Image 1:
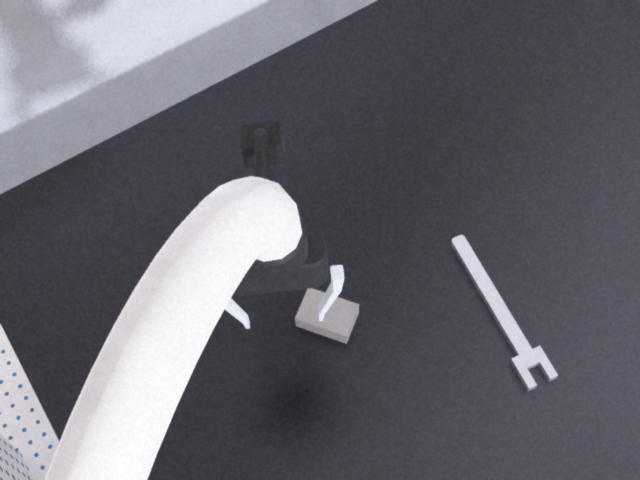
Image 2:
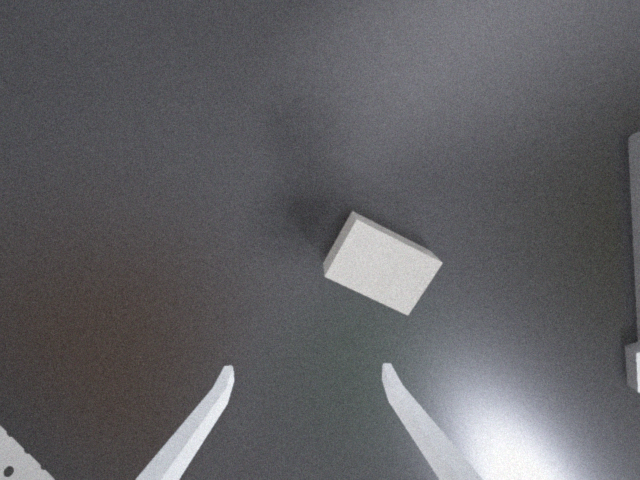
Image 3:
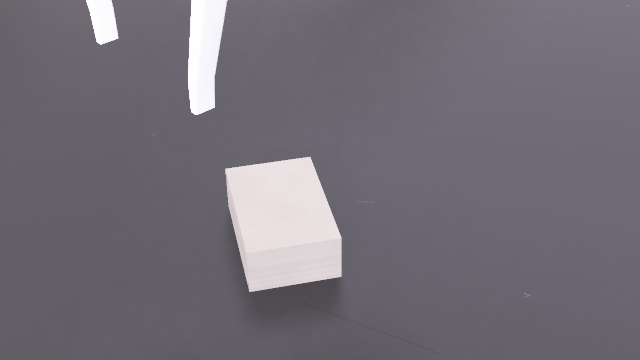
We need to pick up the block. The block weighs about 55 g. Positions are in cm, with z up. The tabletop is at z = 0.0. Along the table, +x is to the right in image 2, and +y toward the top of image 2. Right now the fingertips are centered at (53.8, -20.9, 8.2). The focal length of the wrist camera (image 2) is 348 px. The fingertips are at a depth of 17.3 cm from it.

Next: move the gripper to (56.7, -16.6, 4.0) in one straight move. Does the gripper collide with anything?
No.

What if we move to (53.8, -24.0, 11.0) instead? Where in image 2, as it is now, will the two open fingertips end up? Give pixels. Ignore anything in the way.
(225, 475) and (391, 471)

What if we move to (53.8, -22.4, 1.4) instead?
(255, 326) and (361, 325)

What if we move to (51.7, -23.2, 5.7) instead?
(208, 378) and (335, 376)

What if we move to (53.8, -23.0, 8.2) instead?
(236, 408) and (380, 406)

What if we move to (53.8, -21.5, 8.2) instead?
(234, 383) and (381, 381)

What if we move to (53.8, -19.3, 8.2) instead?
(230, 345) and (384, 343)

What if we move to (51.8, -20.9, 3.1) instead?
(217, 321) and (334, 319)

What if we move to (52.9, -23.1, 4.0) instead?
(236, 358) and (353, 357)
